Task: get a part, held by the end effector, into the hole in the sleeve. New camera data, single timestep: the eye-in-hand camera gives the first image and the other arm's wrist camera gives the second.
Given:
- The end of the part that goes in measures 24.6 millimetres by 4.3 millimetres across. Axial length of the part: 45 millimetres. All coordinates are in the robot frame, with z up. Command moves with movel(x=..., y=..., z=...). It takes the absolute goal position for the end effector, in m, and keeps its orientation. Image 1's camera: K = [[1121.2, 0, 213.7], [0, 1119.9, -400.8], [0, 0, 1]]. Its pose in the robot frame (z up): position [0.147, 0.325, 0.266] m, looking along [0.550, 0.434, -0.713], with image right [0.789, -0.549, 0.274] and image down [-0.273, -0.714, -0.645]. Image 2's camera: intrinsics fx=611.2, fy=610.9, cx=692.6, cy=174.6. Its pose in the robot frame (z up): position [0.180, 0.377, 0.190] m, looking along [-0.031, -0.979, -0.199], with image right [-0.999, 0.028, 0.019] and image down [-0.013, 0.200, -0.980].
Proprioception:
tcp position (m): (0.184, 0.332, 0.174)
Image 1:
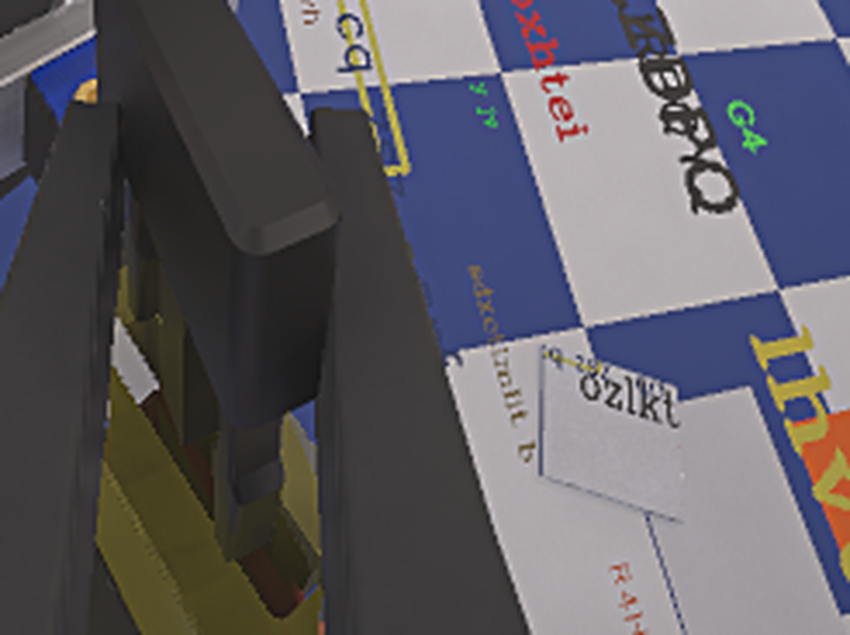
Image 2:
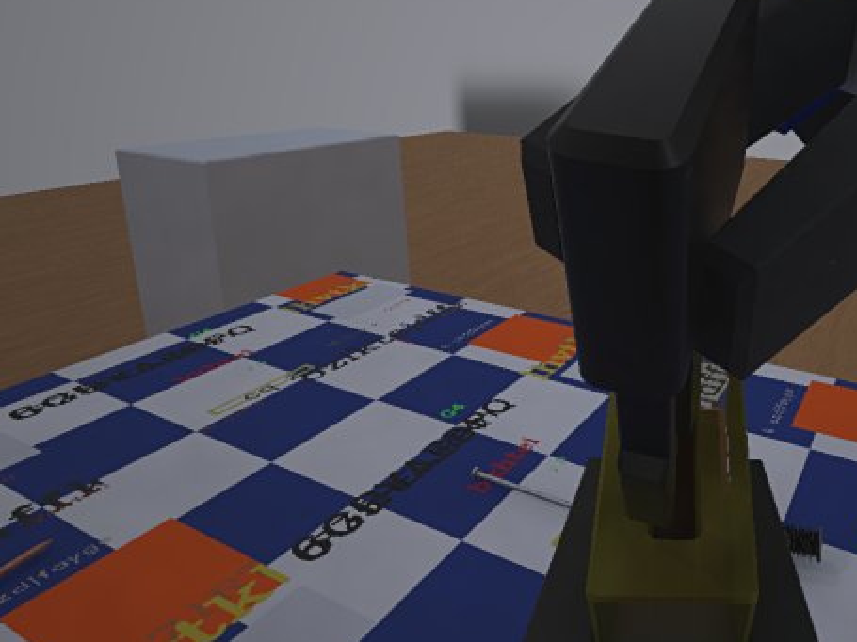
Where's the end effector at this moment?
(0.184, 0.332, 0.174)
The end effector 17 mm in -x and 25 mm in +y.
movel(x=0.167, y=0.357, z=0.174)
